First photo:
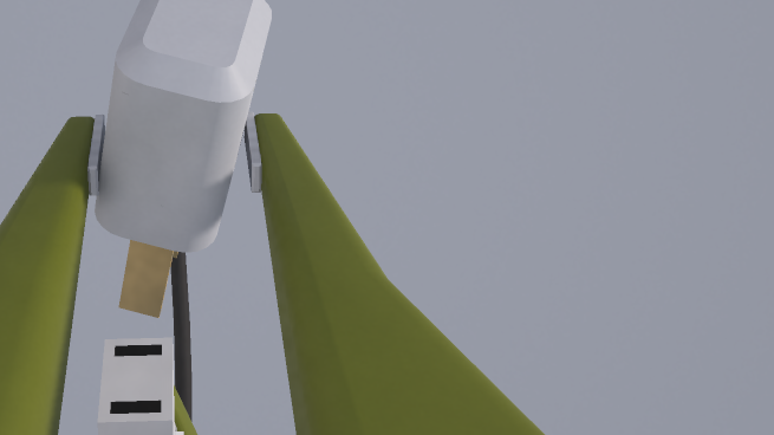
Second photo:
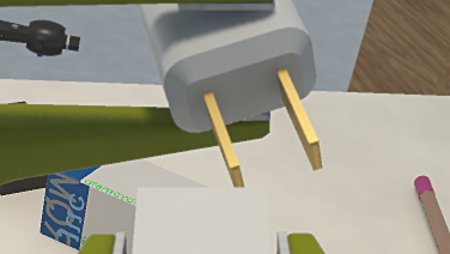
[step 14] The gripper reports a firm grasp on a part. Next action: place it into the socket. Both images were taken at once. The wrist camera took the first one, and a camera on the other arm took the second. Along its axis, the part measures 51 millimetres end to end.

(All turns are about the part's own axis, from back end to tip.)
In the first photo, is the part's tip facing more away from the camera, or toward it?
Away
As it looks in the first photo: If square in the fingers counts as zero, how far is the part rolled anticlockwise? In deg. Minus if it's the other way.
-12.8
